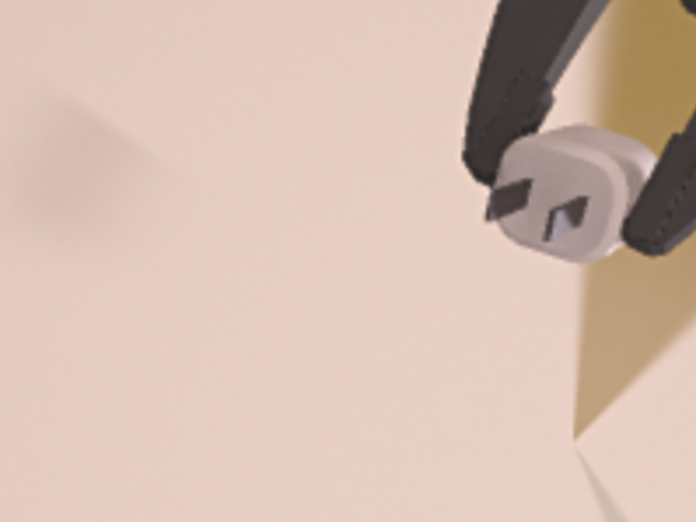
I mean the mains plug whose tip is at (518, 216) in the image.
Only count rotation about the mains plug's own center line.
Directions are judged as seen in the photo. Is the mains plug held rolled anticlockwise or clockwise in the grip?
anticlockwise
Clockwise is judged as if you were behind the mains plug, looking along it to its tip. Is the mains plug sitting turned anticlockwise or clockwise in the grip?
clockwise
